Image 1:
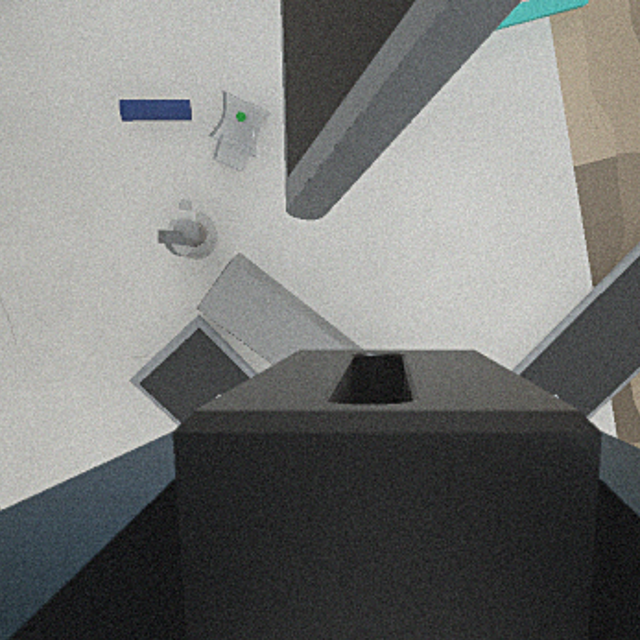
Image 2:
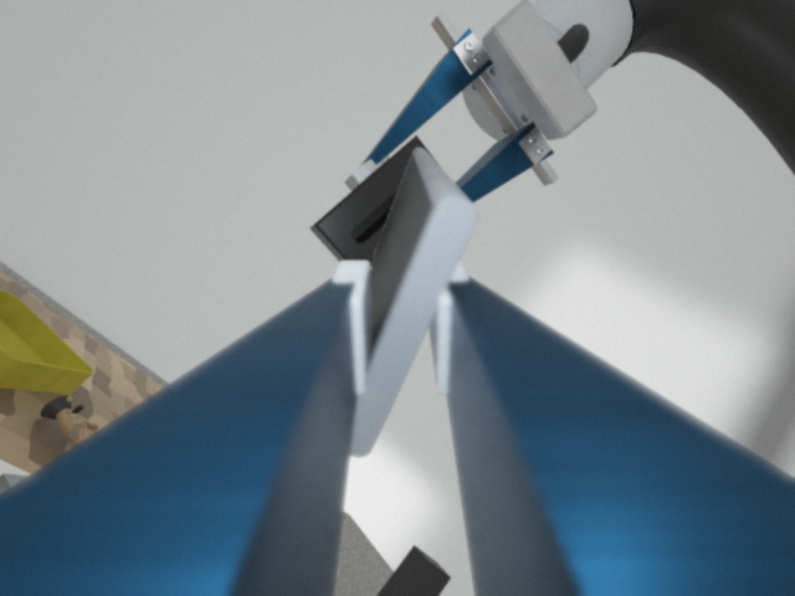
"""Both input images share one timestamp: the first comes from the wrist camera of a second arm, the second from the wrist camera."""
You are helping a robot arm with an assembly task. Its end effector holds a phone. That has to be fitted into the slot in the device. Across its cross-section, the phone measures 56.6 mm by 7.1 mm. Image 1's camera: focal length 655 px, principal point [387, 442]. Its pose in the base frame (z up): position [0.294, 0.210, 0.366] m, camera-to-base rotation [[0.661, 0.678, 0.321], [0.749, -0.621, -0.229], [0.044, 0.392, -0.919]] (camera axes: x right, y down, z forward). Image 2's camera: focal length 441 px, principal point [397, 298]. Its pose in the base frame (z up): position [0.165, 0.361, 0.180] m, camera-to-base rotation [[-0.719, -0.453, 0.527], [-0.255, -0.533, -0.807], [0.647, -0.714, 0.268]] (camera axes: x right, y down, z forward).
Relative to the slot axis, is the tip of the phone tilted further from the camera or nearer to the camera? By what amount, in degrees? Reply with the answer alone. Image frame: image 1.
nearer, 20 deg

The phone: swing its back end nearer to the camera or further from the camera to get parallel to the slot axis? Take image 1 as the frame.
nearer

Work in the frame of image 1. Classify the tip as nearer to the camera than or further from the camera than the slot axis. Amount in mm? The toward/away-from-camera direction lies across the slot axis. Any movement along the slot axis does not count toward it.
further, 6.8 mm

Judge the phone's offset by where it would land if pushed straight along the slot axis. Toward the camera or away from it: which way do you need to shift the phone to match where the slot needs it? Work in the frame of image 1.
Toward

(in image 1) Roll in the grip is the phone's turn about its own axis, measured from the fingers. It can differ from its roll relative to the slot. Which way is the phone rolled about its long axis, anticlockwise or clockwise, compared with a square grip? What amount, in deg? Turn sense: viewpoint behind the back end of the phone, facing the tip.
clockwise, 22 deg

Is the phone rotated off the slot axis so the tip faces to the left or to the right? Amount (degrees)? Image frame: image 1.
right, 2 deg

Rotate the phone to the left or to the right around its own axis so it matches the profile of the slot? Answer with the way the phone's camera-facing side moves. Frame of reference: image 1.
left
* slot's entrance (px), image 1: [375, 370]
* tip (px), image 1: [377, 128]
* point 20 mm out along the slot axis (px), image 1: [374, 216]
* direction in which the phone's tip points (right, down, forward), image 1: [0.05, 0.99, -0.14]
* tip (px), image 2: [399, 206]
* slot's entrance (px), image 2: [394, 204]
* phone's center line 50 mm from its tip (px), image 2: [399, 231]
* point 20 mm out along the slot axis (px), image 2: [404, 200]
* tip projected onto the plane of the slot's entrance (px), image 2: [385, 211]
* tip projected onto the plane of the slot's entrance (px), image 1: [378, 365]
